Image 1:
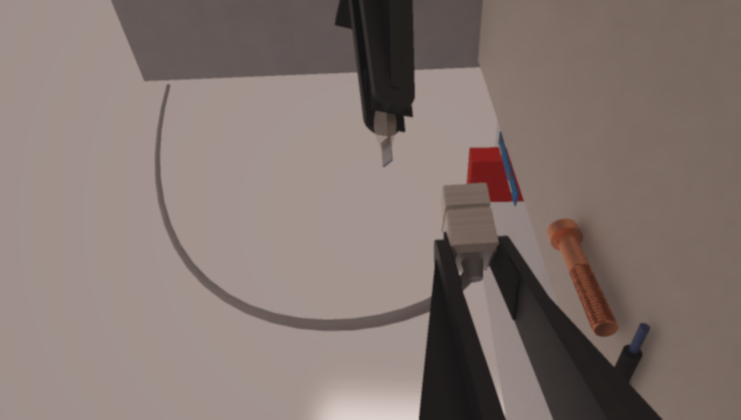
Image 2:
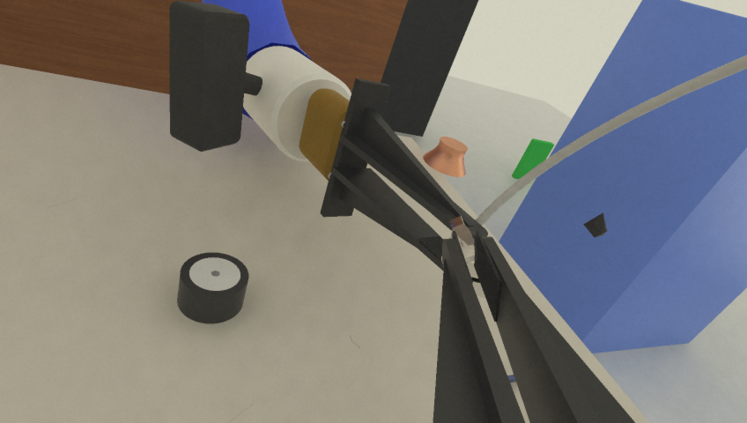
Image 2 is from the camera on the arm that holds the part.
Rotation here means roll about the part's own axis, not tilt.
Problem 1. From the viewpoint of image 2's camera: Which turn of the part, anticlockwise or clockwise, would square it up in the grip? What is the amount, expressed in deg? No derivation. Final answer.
22.1 degrees clockwise
